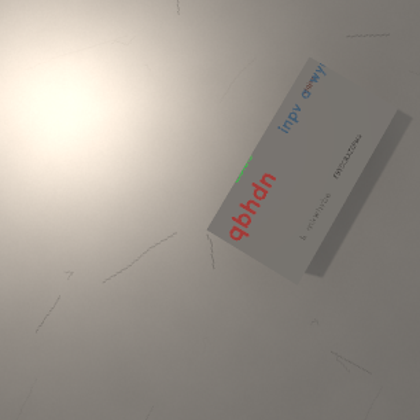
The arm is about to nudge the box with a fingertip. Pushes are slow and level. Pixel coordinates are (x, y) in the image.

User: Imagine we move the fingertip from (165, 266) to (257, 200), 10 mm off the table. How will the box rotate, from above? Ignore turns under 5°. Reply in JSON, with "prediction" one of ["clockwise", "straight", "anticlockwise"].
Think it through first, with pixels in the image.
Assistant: In the image, it goes mostly right.
The center of mass is at (302, 167).
The push's line passes through the center of mass.
Pushing right, through the center of mass, slides it with almost no turn.
Answer: {"prediction": "straight"}
